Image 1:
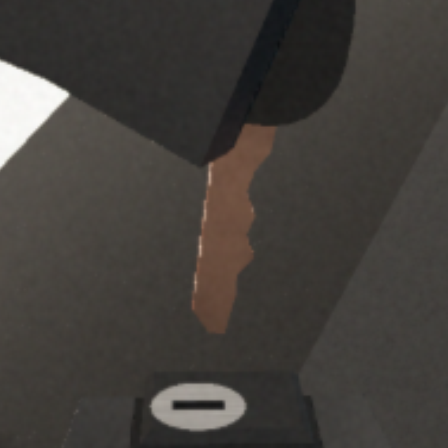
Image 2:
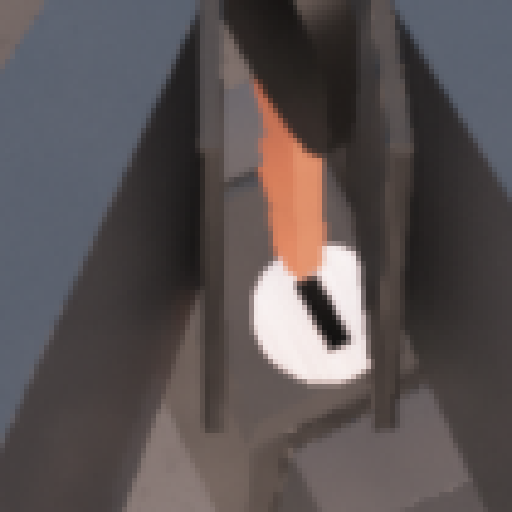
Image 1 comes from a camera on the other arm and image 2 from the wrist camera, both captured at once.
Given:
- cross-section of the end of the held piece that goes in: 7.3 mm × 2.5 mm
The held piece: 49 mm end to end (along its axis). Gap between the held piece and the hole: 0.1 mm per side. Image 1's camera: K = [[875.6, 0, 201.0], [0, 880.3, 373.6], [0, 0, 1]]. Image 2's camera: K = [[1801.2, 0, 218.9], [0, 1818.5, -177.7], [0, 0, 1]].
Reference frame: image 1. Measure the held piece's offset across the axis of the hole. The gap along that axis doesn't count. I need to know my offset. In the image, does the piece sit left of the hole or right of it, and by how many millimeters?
Right of it, 2.5 mm
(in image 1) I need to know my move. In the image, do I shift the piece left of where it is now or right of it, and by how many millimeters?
Left of it, 2.5 mm
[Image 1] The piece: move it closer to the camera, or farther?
Closer
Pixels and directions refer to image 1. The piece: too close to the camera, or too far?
Too far
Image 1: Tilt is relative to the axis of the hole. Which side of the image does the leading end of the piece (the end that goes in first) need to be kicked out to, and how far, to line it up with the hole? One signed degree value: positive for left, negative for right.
-7°
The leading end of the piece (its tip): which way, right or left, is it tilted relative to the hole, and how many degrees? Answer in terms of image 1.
Left, 7°
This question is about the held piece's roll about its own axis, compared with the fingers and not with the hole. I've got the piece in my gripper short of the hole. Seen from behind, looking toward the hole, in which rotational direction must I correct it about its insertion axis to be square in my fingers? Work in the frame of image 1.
Clockwise
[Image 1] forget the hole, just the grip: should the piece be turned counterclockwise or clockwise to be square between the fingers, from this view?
clockwise
